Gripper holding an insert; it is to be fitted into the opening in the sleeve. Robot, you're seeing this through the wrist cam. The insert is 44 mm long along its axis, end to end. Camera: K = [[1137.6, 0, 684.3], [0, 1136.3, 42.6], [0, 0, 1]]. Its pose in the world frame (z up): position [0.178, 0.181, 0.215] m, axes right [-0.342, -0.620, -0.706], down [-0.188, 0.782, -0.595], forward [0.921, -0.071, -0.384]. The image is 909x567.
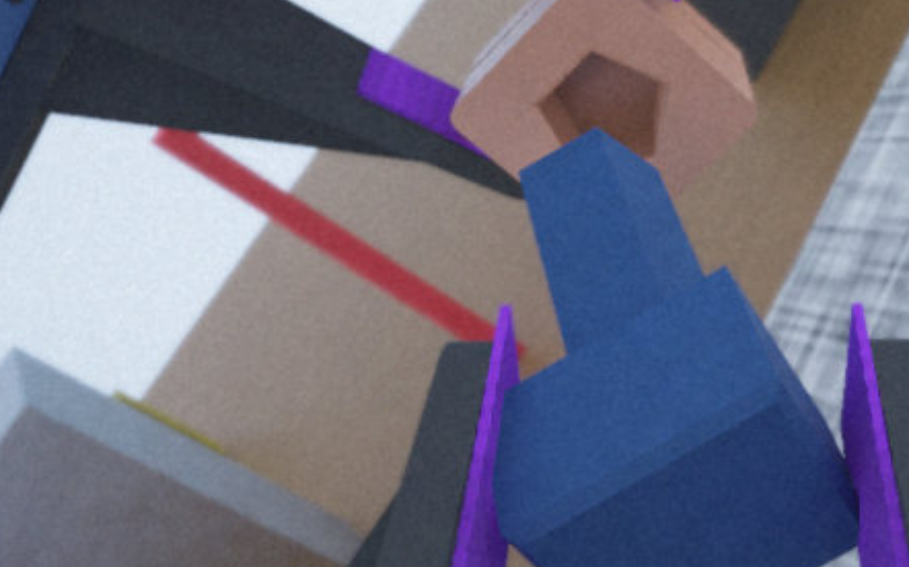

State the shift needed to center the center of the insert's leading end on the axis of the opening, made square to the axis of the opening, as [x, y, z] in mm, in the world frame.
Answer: [-0.2, 0.2, -1.7]

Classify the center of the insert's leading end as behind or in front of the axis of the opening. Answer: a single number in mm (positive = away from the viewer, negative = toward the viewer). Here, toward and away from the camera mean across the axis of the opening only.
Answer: -1.1

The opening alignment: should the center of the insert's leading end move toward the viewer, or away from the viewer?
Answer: away

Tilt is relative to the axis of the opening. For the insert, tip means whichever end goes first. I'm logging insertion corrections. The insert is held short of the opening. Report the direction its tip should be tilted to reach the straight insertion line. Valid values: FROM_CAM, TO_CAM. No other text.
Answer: FROM_CAM

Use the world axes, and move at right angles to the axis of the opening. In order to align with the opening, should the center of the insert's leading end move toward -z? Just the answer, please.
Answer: yes

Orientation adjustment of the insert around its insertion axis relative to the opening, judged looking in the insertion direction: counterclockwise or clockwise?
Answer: counterclockwise

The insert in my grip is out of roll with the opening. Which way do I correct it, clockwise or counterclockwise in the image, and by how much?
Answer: Counterclockwise, by 18.6°.

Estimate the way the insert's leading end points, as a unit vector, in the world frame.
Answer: [0.95, -0.27, 0.17]

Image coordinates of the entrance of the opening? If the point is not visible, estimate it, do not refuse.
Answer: x=604, y=115

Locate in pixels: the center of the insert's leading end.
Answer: x=586, y=189

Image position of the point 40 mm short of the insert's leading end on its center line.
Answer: x=691, y=496

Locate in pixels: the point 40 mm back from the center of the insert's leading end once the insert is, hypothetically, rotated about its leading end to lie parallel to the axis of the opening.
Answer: x=559, y=412

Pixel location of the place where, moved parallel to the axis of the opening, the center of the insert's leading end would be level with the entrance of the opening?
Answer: x=595, y=106
